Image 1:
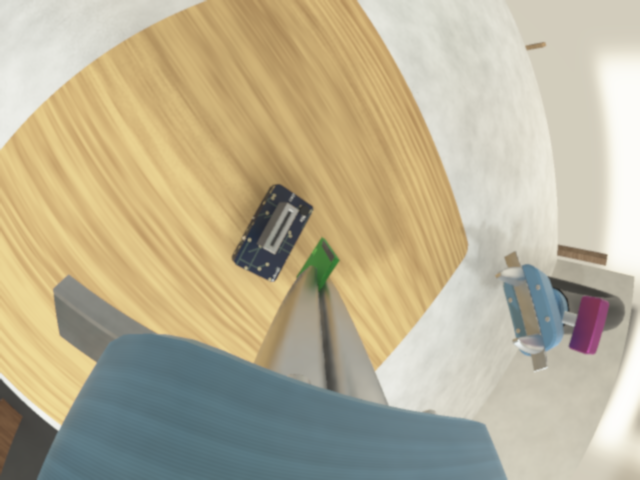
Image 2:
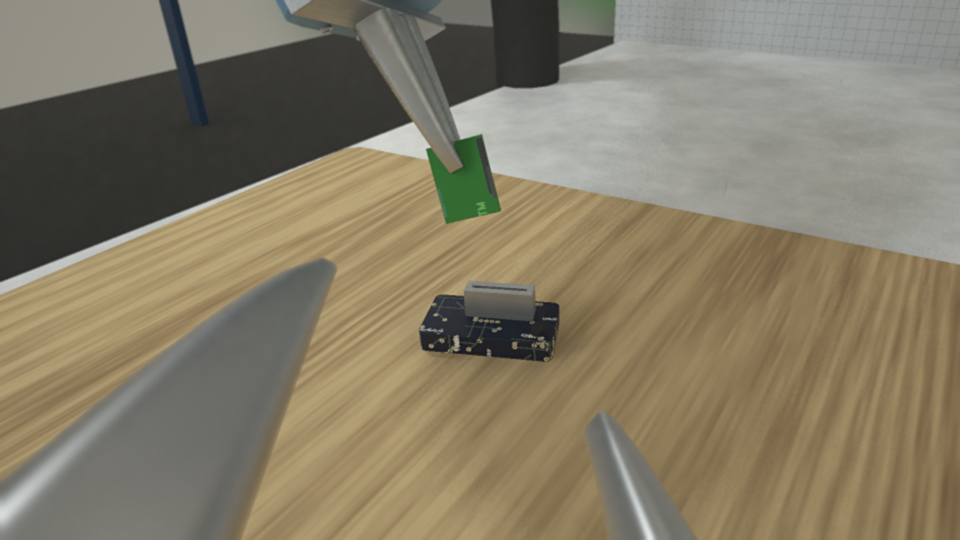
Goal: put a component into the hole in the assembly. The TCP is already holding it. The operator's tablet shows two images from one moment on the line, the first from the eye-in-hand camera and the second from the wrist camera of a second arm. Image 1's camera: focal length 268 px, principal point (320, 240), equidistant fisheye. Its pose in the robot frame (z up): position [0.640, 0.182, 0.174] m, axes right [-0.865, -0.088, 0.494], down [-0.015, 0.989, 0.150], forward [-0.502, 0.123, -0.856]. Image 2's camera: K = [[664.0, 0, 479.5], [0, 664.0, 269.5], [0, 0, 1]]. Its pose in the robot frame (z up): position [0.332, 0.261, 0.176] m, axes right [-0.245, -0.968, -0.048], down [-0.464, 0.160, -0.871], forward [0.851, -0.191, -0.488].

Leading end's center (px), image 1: (310, 258)
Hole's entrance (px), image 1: (281, 228)
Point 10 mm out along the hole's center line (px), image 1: (287, 230)
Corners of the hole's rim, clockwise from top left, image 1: (289, 210), (292, 212), (273, 247), (270, 245)
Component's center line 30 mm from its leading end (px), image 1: (319, 282)
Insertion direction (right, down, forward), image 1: [-0.49, -0.15, 0.86]
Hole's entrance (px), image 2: (499, 287)
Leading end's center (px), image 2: (473, 217)
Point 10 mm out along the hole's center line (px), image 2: (498, 267)
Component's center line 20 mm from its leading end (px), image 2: (461, 170)
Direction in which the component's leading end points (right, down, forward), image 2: [0.25, 0.95, 0.19]
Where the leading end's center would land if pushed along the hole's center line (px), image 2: (477, 293)
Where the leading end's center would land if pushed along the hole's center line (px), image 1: (282, 245)

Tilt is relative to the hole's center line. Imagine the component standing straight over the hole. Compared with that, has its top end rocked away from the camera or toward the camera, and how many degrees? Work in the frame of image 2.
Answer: Away from the camera, 18 degrees.

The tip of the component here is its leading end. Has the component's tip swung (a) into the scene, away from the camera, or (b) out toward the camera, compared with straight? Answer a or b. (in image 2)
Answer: b

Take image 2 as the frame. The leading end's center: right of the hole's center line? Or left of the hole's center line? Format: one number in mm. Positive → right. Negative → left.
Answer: -10

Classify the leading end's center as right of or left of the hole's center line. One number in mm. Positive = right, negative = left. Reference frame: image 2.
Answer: -10

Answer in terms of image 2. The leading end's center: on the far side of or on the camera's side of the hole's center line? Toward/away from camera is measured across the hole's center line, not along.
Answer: Camera's side

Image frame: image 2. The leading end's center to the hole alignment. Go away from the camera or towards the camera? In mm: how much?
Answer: Away, 4 mm

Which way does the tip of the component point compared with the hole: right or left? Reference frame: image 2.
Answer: Right

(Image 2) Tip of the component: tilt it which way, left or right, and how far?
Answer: 12° to the left

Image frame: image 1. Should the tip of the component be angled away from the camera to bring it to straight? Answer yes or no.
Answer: no

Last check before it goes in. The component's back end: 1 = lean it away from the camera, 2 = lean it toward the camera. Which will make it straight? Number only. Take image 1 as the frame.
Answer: 1
